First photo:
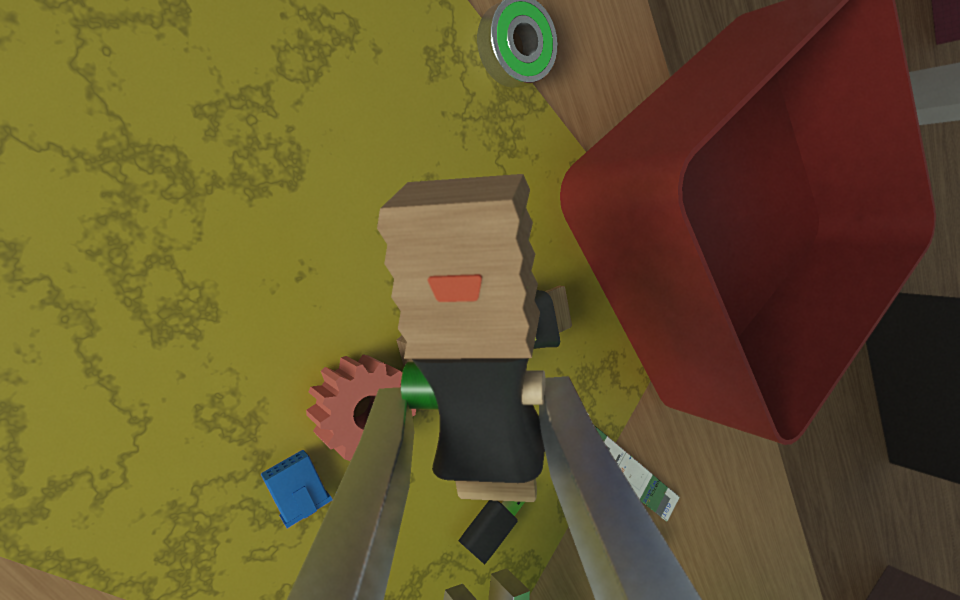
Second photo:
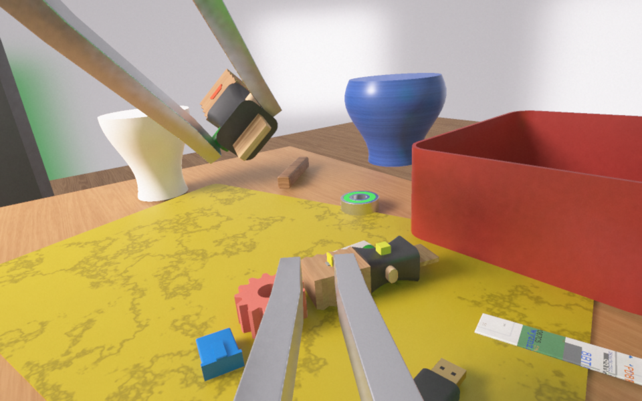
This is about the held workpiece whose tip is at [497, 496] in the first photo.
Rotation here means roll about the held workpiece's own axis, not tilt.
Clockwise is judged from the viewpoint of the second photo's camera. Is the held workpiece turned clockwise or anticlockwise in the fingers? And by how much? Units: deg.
Anticlockwise, 13°
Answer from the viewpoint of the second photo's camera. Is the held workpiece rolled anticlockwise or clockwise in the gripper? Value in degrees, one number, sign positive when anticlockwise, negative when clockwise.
+13
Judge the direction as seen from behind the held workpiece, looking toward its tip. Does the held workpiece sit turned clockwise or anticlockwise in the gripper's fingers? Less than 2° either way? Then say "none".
Clockwise
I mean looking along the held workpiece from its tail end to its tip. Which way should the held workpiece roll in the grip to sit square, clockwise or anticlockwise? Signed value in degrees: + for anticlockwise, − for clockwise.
+13
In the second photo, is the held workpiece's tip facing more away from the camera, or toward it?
Toward
